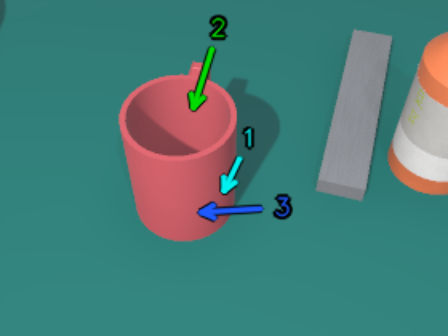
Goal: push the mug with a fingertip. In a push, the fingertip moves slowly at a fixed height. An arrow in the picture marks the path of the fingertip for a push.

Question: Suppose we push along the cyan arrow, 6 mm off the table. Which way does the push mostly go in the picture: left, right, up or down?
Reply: down

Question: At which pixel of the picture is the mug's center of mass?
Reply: (184, 158)

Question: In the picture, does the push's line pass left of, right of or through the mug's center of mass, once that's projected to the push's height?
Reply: Right of it

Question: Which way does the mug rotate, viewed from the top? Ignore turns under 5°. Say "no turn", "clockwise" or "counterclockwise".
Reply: clockwise
